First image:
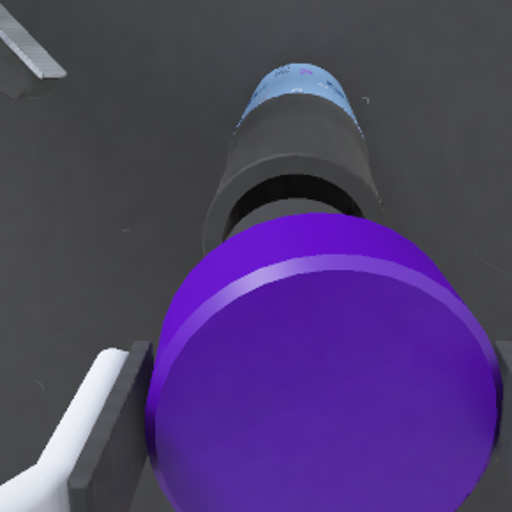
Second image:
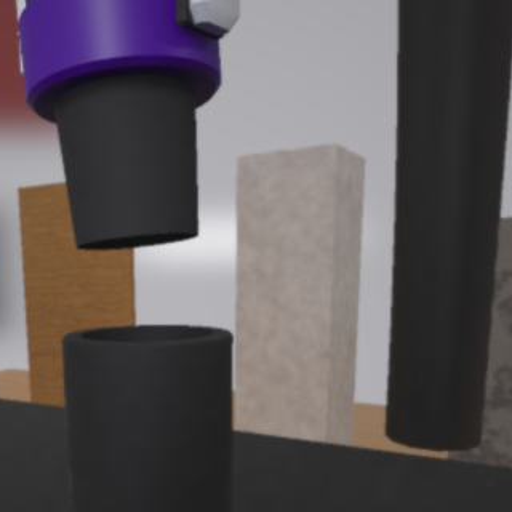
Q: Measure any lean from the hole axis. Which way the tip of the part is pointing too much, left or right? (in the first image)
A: It points too much to the left.
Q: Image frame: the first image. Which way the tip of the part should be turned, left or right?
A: It should be turned to the right.
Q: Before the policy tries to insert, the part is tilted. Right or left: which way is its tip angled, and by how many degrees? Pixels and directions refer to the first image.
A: Left, 5.4 degrees
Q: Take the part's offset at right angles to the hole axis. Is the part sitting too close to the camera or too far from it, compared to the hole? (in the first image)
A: Too close
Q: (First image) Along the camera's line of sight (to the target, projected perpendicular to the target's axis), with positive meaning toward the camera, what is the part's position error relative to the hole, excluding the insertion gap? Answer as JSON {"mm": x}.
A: {"mm": 2.0}
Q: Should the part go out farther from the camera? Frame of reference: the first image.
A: Yes
